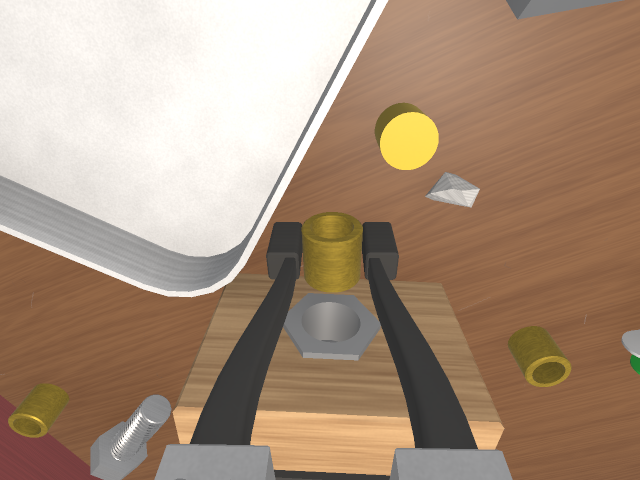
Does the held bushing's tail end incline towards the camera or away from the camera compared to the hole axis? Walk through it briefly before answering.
If it were straight, the held bushing would be seen about 56° from end-on
It's seen about 51° from end-on
Its tail end leans 56 - 51 = 5° towards the camera, so its leading end points away from the camera
=> Towards
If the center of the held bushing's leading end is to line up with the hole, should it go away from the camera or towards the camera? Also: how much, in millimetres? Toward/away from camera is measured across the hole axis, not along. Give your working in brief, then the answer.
Leading end at (332, 273), hole at (330, 320)
Gap along the axis ≈ 12.4 mm
Pushed straight in, it lands at (330, 302)
Its miss has a component of 18.6 px away from the camera
Scale that way ≈ 1.88 px/mm
Offset = 18.6 / 1.88 = 9.9 mm
=> Towards, 9.9 mm
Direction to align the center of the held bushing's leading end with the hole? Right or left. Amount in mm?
Right, 0.7 mm
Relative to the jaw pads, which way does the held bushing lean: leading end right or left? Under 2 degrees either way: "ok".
ok
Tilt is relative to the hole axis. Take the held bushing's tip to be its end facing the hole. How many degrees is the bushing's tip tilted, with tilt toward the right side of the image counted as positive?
3°
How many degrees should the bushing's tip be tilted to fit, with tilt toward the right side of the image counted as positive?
-3°
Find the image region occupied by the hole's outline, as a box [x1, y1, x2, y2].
[301, 302, 360, 342]
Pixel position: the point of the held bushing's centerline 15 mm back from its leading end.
(332, 237)
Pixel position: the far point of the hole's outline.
(332, 302)
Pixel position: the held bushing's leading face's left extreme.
(304, 272)
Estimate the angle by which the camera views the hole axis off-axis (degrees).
49 degrees
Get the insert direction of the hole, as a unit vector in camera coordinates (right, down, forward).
[-0.04, 0.87, 0.49]
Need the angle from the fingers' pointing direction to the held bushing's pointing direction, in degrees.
90 degrees
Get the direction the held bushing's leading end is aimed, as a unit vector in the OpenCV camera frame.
[0.02, 0.83, 0.56]
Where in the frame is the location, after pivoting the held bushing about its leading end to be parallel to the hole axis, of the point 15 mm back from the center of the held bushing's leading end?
(334, 235)
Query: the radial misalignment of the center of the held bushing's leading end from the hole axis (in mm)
9.9 mm
